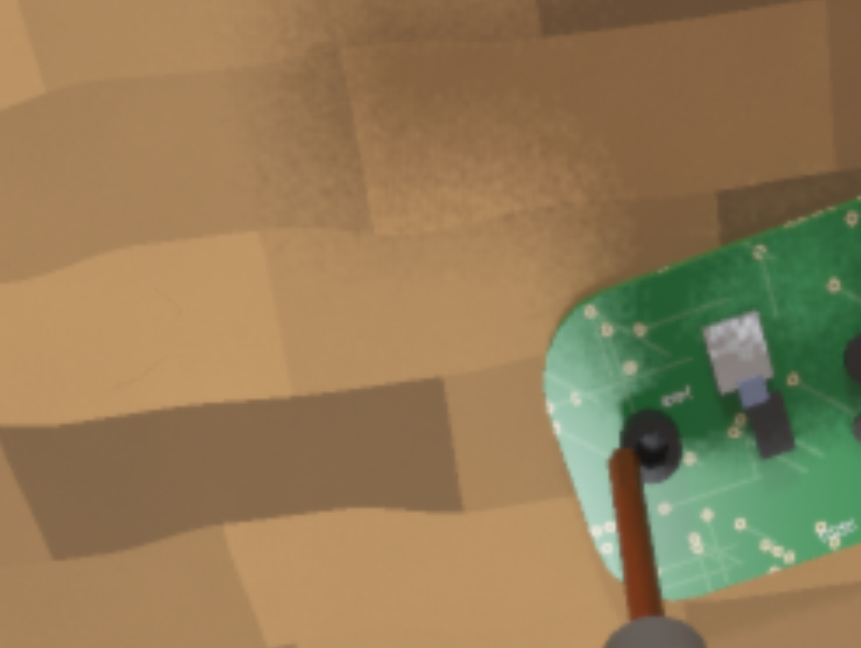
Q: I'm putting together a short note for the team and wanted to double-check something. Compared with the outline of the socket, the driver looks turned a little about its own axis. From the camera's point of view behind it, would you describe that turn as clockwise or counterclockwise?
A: Clockwise
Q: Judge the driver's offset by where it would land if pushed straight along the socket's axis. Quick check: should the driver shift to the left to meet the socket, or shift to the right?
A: It should shift to the right.
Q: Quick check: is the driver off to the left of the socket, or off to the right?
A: It's off to the left.
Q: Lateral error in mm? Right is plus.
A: -4 mm
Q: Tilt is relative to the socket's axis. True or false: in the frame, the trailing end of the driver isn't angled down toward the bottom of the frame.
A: False
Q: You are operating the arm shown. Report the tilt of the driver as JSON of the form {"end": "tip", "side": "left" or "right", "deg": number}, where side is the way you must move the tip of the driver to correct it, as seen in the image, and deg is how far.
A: {"end": "tip", "side": "right", "deg": 3.3}
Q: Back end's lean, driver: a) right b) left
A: a
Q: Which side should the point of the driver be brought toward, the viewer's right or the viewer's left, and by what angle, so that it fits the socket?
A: The viewer's right, 3.3°
